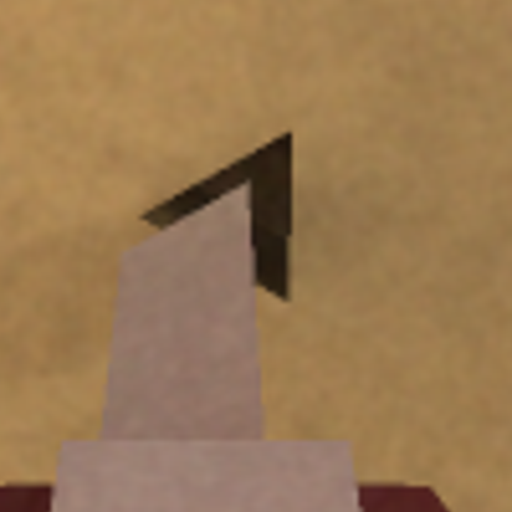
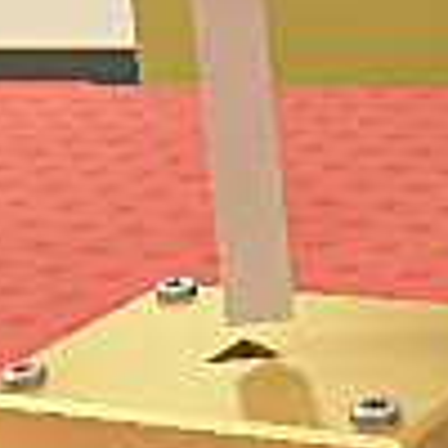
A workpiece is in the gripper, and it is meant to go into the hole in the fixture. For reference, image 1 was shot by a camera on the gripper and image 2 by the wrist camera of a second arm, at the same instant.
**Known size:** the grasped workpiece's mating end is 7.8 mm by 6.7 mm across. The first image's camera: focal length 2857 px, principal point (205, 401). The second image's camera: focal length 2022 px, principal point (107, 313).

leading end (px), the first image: (205, 253)
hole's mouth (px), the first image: (239, 217)
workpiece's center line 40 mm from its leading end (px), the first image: (205, 495)
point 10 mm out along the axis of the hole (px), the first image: (233, 250)
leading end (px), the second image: (260, 319)
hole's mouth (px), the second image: (244, 352)
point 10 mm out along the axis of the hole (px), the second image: (236, 268)
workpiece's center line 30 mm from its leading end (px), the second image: (233, 57)
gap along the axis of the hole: 3.7 mm
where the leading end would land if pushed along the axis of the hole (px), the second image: (263, 349)
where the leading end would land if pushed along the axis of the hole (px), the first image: (208, 240)
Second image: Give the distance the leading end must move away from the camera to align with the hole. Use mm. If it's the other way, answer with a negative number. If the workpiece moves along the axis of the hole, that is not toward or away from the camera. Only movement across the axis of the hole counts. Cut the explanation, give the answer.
-0.2
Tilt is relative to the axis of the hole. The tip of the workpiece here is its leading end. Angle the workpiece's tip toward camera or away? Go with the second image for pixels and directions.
away
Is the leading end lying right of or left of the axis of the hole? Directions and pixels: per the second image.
right
